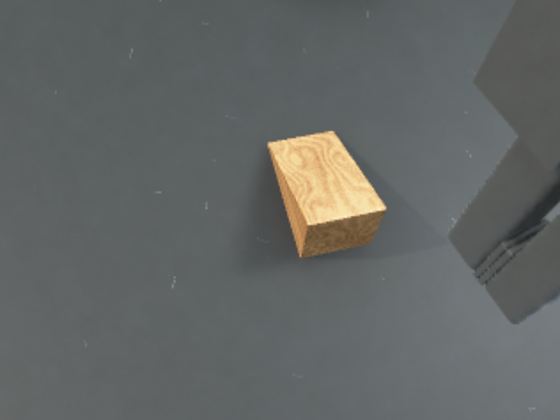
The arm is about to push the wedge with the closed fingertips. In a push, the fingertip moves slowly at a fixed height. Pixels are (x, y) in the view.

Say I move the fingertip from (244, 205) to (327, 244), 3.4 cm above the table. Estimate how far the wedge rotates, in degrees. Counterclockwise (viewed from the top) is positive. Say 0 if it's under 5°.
20
